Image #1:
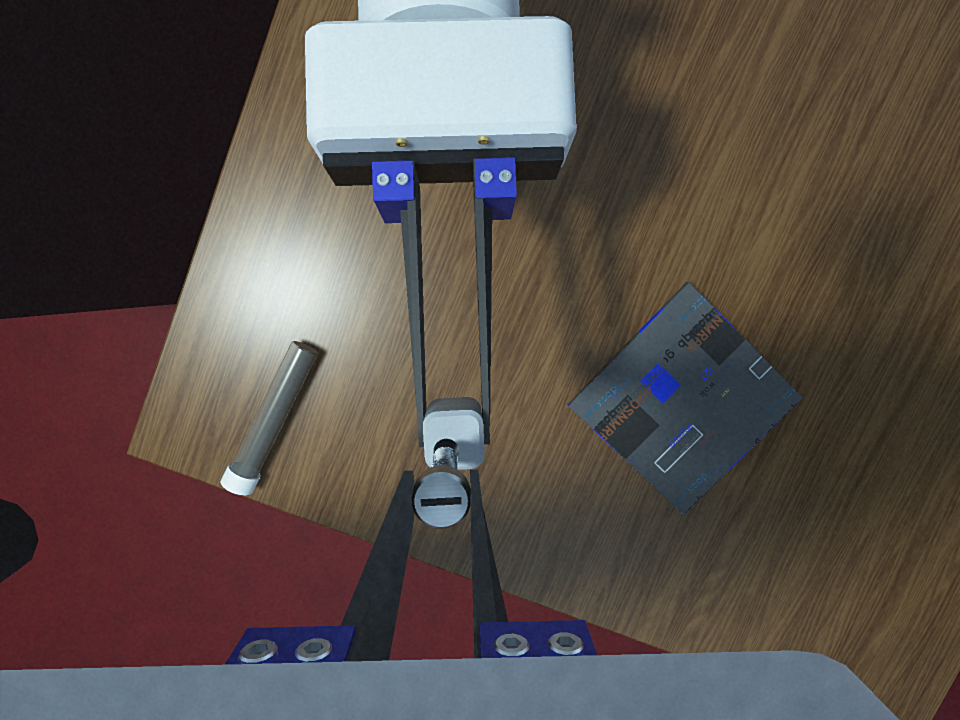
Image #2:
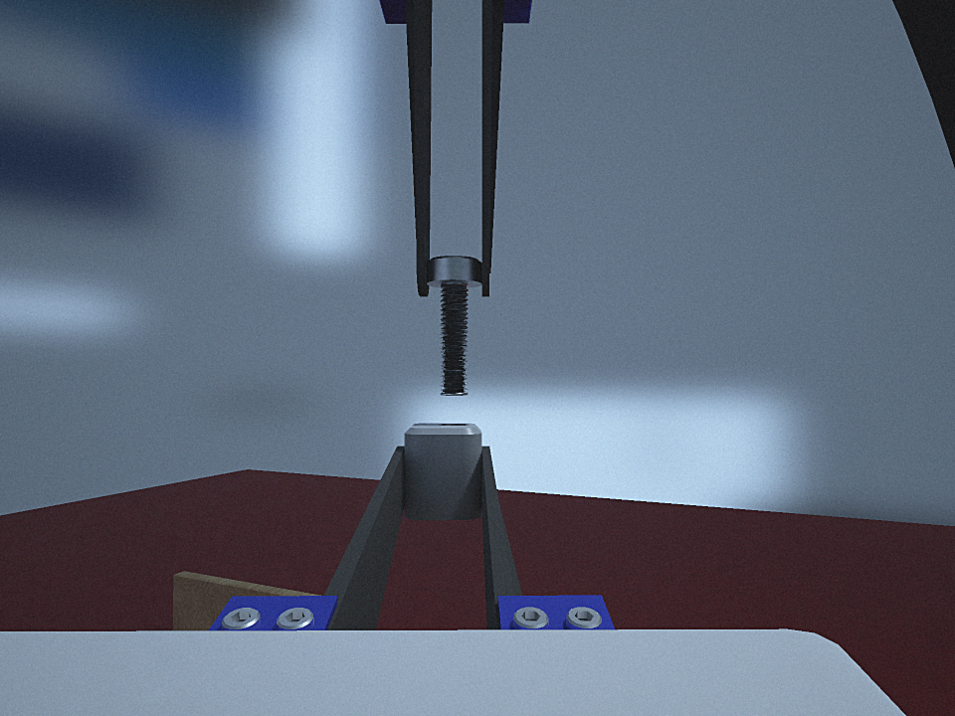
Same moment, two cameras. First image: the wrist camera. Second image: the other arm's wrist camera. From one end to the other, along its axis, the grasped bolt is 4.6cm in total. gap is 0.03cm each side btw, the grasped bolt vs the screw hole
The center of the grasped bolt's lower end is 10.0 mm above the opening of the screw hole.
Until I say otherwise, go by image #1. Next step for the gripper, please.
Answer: It's lined up and straight, so slide it straight in.
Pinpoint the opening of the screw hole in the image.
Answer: (446, 451)
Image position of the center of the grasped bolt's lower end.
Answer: (445, 458)
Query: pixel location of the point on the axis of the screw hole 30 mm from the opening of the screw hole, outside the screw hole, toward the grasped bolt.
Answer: (443, 474)
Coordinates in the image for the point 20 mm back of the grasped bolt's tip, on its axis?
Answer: (443, 474)
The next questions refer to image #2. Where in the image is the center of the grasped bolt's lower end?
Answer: (454, 395)
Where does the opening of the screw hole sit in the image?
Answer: (453, 424)
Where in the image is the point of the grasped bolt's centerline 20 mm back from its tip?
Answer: (454, 336)
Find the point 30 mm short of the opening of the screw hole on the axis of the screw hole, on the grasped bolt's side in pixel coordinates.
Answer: (454, 336)
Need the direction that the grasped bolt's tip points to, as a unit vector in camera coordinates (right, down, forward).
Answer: [0.00, 1.00, -0.02]
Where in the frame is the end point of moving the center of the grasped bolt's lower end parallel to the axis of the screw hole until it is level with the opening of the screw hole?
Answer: (453, 424)
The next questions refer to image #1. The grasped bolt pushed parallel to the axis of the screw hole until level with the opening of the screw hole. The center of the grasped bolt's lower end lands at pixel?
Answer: (446, 451)
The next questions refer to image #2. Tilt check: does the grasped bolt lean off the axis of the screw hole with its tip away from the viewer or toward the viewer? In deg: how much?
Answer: 0.0°
